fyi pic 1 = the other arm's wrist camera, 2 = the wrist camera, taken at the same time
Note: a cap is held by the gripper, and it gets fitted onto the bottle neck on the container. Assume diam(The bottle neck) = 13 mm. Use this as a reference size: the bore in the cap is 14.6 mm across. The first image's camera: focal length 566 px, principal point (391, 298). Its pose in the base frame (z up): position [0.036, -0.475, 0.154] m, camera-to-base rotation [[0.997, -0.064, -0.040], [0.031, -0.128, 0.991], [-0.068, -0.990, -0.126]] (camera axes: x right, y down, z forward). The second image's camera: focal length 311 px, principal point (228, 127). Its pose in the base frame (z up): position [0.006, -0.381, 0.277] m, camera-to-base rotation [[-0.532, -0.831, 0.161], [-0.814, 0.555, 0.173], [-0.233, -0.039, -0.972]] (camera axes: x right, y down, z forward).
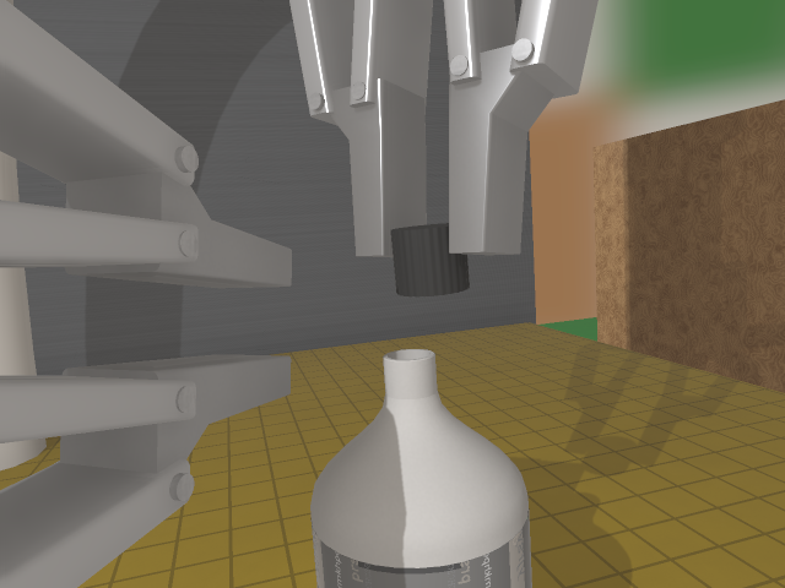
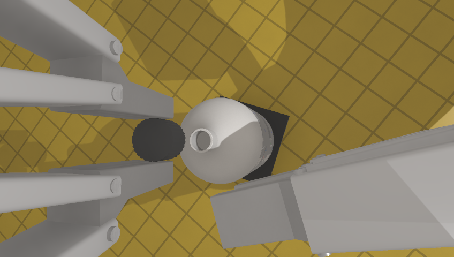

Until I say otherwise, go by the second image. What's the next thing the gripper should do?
Tilt the cap's rear end 3 deg to the far side, pivoting on its leading end. Shift the cap 0.0127 m to the near side. Then guide it straight on.
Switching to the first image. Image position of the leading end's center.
(432, 289)
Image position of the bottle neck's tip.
(408, 354)
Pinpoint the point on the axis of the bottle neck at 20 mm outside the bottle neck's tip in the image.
(403, 274)
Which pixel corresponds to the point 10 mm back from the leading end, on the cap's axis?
(429, 252)
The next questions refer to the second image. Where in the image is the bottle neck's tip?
(200, 140)
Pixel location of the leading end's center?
(166, 139)
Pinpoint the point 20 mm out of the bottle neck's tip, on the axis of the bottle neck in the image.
(187, 140)
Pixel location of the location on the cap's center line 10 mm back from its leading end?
(158, 139)
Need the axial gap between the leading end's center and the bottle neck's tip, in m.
0.0146 m
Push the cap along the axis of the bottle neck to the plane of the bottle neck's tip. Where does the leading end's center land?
(178, 139)
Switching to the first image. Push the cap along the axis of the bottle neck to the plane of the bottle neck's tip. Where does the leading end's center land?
(436, 344)
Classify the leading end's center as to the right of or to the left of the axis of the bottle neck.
Right
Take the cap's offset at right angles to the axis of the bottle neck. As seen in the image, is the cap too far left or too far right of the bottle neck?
Too far right
